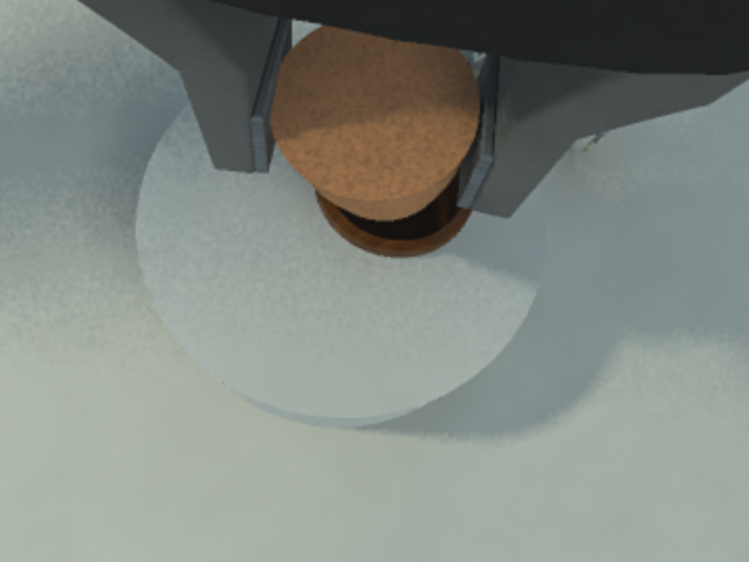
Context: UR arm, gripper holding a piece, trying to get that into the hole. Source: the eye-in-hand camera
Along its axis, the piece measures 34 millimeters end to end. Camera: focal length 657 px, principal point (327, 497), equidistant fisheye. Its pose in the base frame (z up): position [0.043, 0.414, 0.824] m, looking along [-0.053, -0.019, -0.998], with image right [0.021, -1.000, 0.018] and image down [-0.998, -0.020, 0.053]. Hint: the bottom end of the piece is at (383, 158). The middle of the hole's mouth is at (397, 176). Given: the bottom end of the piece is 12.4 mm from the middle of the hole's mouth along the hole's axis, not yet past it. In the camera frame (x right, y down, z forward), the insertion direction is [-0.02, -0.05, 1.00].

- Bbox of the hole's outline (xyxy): [327, 118, 466, 240]
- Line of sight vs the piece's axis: 16 deg
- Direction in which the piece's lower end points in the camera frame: [0.12, -0.24, 0.96]
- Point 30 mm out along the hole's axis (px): (417, 109)
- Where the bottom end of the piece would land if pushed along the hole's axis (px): (377, 183)
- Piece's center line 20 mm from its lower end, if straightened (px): (394, 109)

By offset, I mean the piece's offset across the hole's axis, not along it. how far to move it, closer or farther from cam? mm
farther, 2.8 mm

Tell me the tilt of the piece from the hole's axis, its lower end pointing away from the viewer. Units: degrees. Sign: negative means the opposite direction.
13

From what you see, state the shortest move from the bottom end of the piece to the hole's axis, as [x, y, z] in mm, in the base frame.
[1.9, -4.3, 0.0]

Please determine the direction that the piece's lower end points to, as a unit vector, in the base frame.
[0.19, -0.14, -0.97]

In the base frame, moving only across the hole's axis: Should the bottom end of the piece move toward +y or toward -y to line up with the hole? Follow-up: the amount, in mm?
4.3 mm -y

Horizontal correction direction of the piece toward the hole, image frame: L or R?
R

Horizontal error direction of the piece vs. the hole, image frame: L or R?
L

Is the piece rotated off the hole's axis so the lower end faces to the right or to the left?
Right
